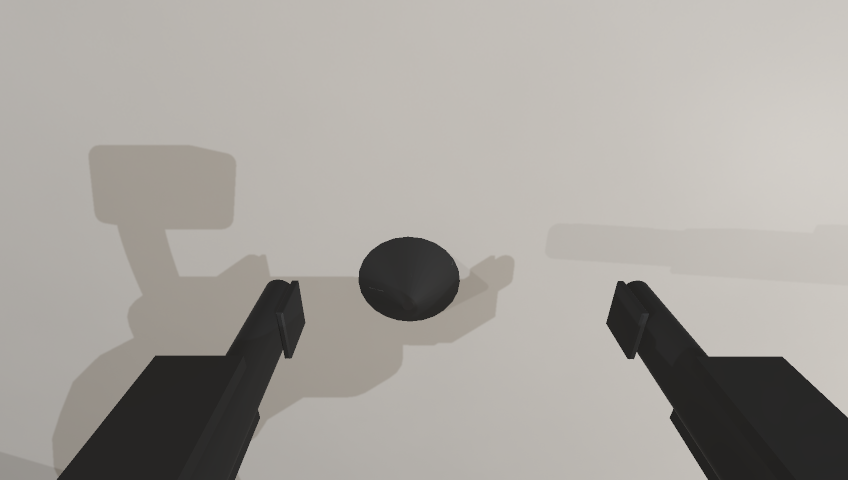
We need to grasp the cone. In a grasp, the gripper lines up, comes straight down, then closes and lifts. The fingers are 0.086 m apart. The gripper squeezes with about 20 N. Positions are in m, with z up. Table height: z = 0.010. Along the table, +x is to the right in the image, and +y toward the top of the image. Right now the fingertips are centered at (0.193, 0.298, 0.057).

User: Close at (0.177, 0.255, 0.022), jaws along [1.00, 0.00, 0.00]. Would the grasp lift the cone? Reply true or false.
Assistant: false
